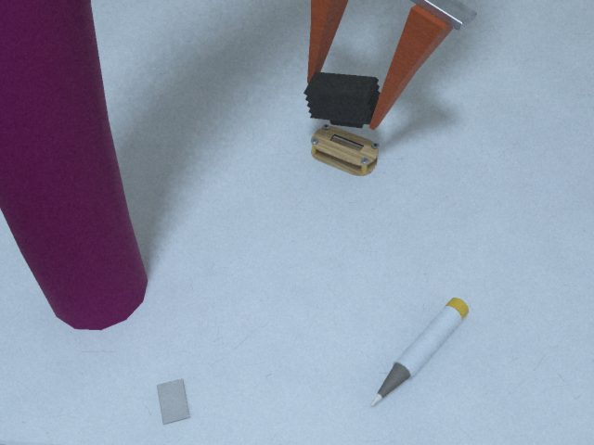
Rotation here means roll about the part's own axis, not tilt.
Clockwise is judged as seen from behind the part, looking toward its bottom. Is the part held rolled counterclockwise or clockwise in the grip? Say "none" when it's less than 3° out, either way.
Counterclockwise
